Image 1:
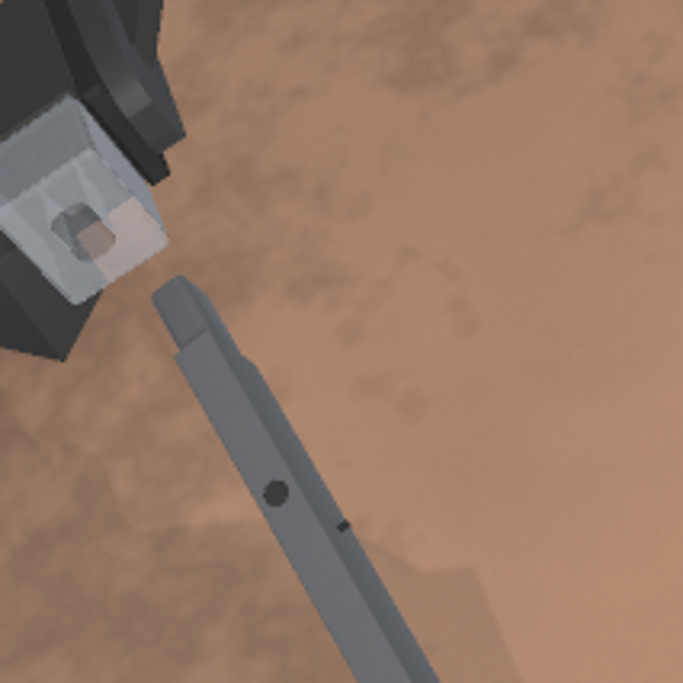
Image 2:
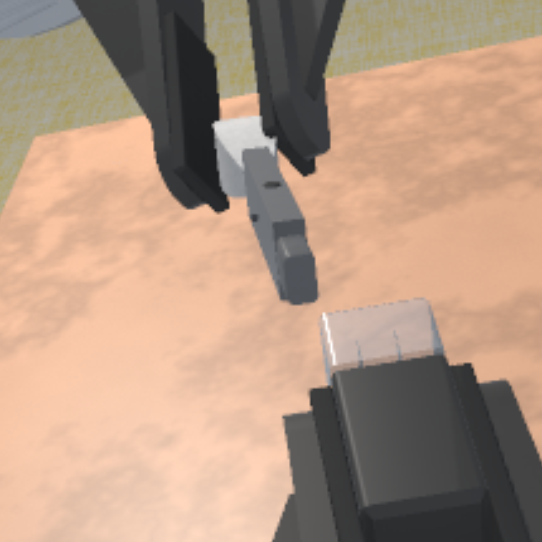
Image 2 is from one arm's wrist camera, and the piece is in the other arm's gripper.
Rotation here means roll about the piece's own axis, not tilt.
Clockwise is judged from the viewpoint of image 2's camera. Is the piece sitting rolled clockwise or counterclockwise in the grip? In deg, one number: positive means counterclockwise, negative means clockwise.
-22

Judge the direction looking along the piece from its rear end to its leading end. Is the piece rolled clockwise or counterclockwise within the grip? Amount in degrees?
counterclockwise, 22°

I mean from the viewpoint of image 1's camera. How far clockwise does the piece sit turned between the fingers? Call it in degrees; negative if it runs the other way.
-22
